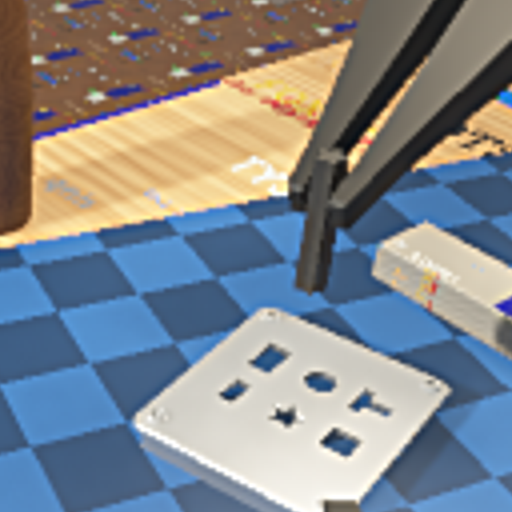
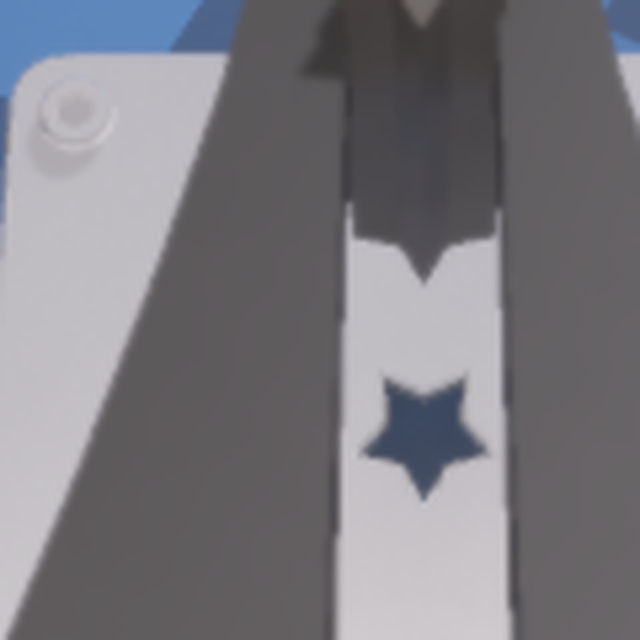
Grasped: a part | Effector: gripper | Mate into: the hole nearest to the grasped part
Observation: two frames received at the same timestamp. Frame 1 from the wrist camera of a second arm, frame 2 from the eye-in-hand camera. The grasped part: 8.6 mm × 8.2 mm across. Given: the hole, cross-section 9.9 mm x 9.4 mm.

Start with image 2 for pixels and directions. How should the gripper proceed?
It's lined up and straight, so push it straight in.
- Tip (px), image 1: (309, 287)
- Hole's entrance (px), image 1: (286, 415)
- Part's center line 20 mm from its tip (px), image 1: (320, 220)
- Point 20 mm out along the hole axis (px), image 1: (295, 361)
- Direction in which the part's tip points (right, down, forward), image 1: [-0.04, 0.75, 0.66]
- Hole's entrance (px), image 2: (424, 432)
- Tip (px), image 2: (423, 216)
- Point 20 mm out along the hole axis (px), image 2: (424, 346)
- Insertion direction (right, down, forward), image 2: [-0.02, 0.51, 0.86]
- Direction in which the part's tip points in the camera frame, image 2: [-0.01, 0.52, 0.85]
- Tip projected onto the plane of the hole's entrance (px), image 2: (423, 430)
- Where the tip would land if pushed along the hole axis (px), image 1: (286, 416)
